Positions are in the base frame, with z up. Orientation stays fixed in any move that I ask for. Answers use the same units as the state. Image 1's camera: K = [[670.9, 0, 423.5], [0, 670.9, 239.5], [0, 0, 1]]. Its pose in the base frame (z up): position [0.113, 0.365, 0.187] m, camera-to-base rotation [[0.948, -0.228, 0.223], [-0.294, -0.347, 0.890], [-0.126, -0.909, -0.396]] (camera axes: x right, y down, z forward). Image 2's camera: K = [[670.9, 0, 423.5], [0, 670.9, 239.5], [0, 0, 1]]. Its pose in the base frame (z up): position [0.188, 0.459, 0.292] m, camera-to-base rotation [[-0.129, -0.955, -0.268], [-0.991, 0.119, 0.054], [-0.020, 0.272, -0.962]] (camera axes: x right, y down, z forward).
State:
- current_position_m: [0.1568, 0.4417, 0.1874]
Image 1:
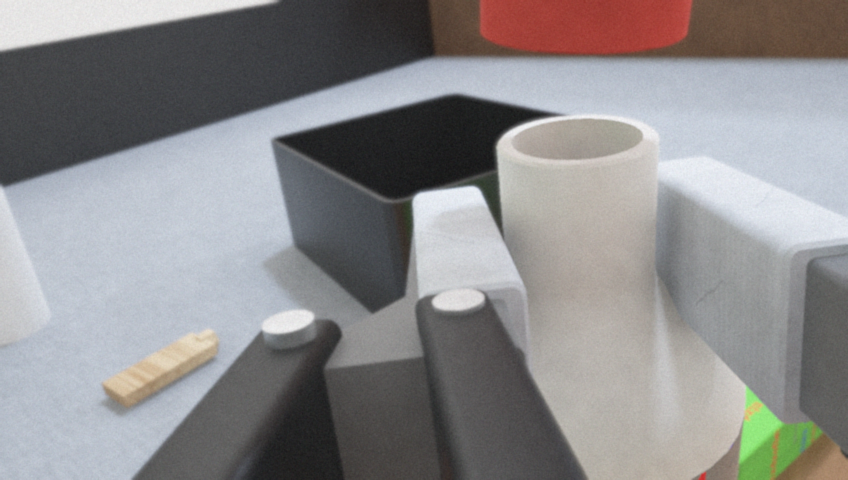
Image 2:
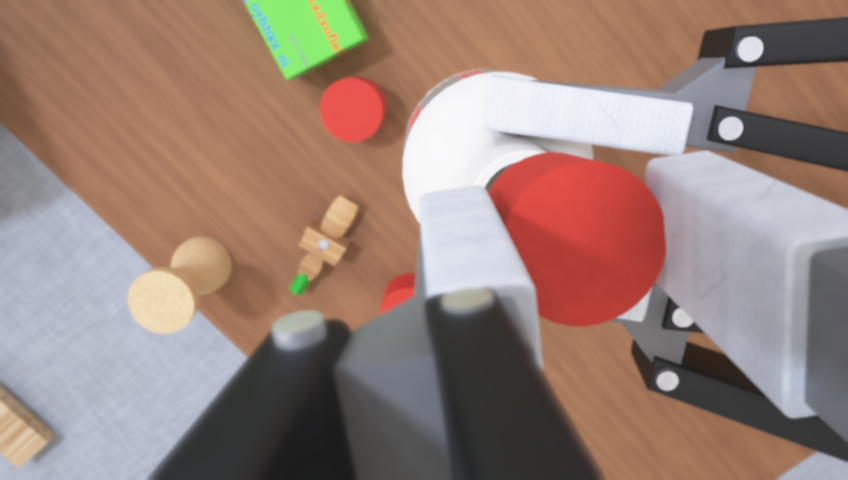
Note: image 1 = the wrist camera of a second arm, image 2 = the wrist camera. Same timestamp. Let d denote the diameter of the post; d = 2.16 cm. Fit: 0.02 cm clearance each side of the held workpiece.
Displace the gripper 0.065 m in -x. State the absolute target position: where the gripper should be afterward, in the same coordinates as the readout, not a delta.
[0.0918, 0.4417, 0.1874]
